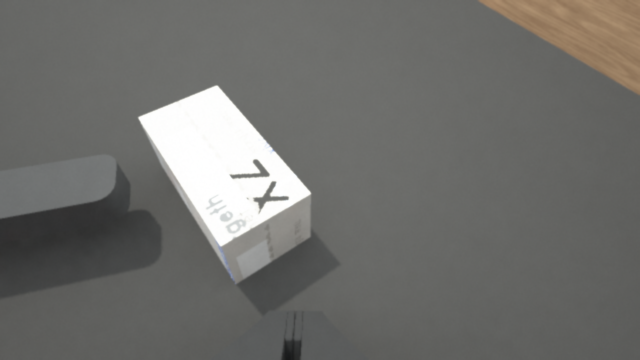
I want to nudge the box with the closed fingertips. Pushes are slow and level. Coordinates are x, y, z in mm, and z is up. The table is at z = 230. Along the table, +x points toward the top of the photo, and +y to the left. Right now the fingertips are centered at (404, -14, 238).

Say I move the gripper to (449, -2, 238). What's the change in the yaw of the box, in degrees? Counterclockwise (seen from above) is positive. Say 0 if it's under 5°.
8

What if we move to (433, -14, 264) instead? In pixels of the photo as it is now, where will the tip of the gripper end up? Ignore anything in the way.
(296, 215)

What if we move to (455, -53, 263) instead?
(406, 166)

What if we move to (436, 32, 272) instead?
(153, 190)

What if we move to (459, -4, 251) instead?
(276, 175)
